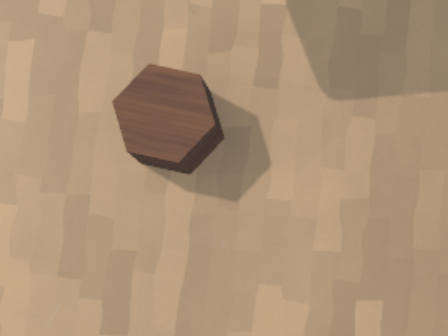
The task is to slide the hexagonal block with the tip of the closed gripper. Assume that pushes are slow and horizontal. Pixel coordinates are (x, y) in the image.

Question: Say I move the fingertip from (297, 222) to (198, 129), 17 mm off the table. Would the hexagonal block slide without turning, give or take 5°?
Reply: No.
